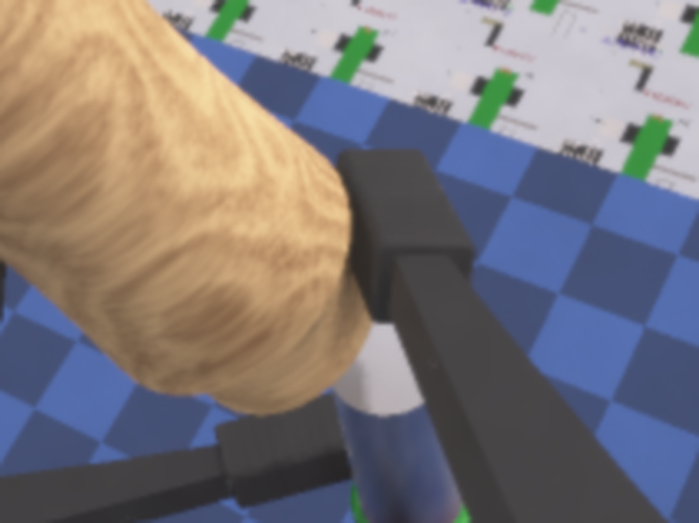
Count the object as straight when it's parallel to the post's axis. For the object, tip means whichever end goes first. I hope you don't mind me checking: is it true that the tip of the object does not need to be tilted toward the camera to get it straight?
No
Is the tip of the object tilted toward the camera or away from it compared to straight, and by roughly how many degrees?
Away from the camera, 4°
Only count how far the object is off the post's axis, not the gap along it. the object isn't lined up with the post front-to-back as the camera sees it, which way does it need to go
back, away from the camera
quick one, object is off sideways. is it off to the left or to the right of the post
to the left
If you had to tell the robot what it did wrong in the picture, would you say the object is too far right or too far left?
I'd say it's too far left.
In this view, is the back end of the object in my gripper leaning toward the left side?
Yes
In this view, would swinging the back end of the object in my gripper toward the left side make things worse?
Yes
